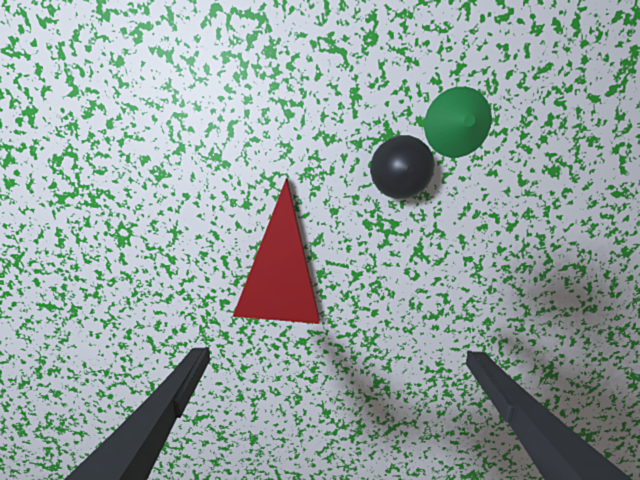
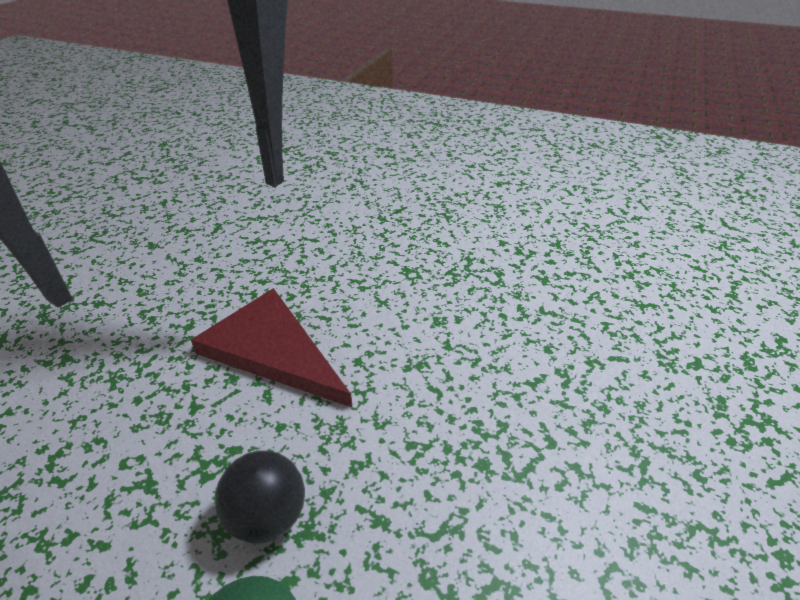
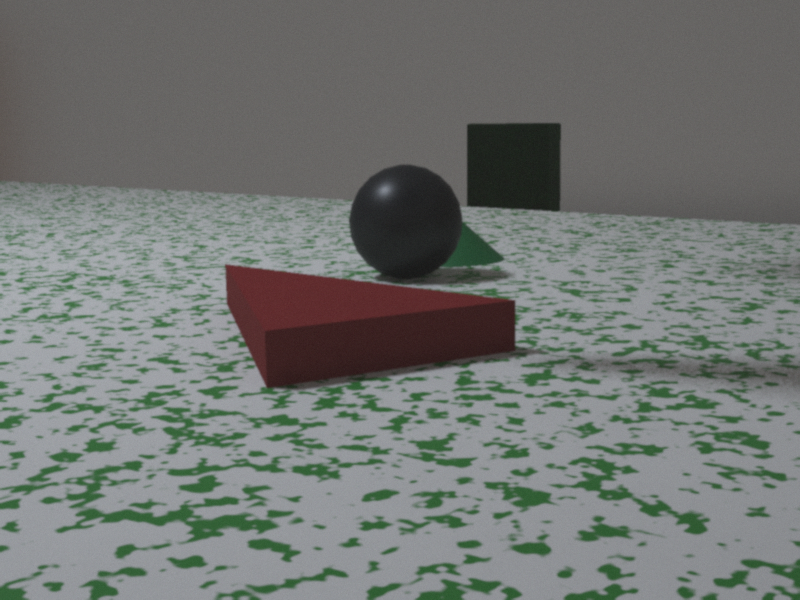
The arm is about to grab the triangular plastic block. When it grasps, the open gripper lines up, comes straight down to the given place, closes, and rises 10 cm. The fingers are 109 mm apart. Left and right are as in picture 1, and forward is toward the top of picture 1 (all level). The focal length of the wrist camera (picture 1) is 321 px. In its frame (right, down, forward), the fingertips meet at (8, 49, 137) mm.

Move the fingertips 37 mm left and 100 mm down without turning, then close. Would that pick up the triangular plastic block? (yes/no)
yes
